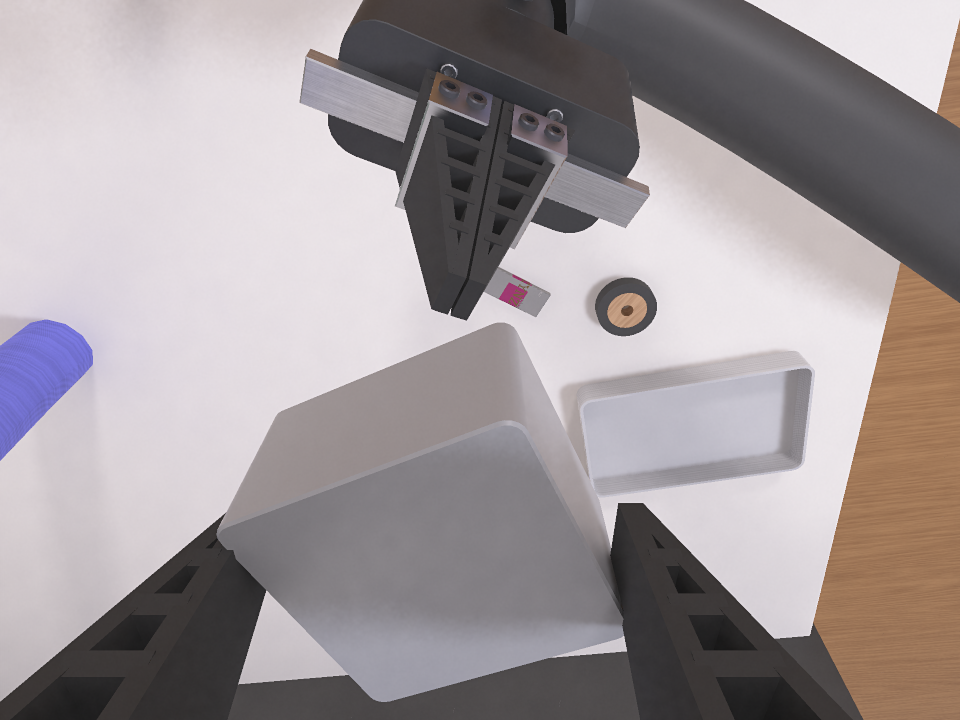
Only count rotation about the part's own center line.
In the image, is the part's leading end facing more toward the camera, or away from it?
Away
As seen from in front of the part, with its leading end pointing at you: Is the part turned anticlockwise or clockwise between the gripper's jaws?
Clockwise
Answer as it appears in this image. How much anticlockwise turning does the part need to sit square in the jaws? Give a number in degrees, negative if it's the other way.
-24.9
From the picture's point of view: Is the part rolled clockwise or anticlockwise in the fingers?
Anticlockwise
